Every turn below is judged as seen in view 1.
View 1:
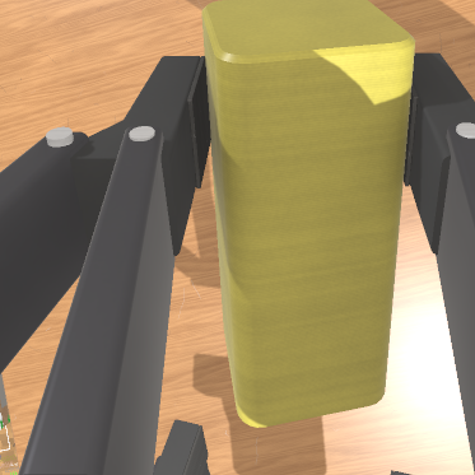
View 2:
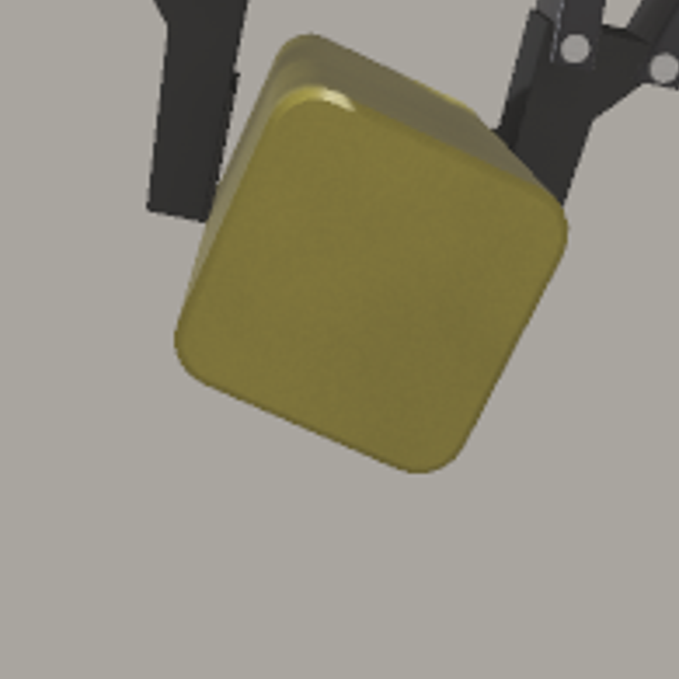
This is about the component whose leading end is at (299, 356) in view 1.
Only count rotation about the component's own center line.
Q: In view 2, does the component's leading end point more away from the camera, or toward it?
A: toward

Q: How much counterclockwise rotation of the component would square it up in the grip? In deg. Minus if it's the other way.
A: -13
